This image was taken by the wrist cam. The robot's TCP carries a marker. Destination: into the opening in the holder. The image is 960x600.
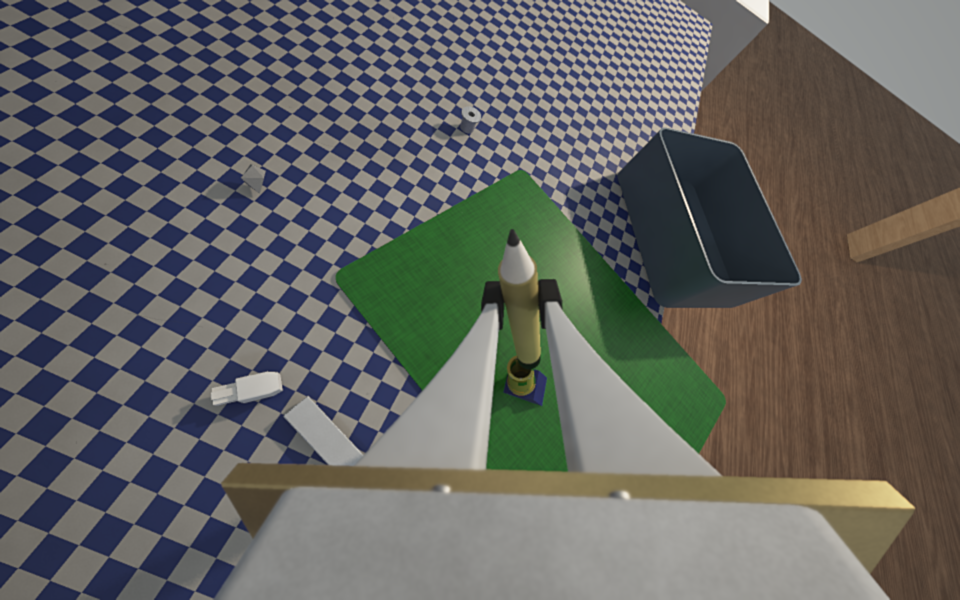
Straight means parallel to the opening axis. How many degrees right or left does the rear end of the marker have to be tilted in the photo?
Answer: 3° right.
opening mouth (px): (520, 367)
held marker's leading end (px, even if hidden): (529, 358)
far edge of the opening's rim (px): (520, 357)
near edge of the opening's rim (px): (520, 378)
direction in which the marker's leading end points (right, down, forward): [0.17, 0.46, 0.87]
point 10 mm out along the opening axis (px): (520, 363)

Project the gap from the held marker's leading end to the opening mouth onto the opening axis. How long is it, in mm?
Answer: Hard to tell at this size: about 0 to 29 mm. A closer look would help.
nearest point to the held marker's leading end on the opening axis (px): (520, 357)
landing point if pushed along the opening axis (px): (528, 368)
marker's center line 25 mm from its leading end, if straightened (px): (529, 346)
